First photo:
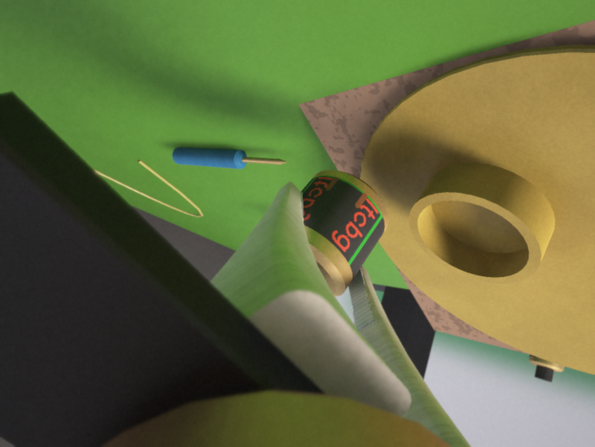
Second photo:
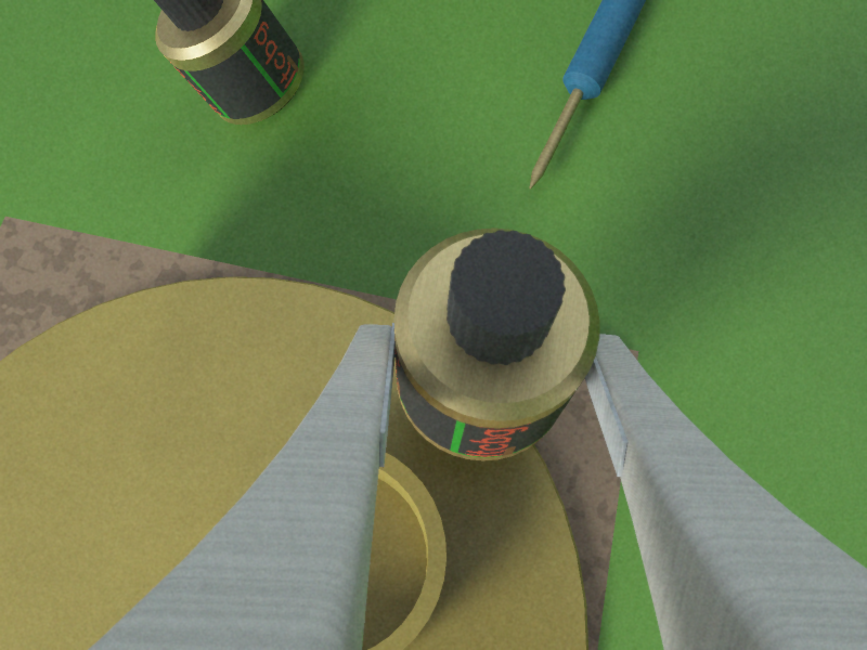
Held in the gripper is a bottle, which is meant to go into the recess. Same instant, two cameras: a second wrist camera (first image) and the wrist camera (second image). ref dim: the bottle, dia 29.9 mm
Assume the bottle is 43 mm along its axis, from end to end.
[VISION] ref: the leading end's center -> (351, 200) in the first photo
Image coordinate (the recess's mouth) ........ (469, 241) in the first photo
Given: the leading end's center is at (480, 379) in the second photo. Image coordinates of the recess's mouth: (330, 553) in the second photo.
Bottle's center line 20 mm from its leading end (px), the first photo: (319, 242)
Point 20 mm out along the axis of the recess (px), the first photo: (441, 292)
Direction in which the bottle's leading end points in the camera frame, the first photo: [0.56, -0.70, 0.45]
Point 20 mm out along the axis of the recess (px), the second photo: (318, 540)
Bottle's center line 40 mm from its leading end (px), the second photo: (505, 291)
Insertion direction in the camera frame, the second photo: [-0.03, 0.35, 0.94]
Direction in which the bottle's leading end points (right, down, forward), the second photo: [-0.03, 0.35, 0.94]
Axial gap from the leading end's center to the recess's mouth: 2.0 mm
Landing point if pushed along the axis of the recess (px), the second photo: (479, 382)
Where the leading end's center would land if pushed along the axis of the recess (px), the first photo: (354, 196)

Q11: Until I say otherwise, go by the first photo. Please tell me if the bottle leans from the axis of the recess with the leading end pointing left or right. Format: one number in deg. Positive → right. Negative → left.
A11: 0

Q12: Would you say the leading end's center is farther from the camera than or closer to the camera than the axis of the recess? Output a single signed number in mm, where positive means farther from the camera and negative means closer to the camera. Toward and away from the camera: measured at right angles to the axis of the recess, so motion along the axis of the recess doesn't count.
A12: 11.2

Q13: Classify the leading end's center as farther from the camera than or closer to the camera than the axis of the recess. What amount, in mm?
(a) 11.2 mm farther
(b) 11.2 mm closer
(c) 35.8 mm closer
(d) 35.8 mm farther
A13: a

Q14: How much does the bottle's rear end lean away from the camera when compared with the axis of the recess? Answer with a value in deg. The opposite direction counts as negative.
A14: 0
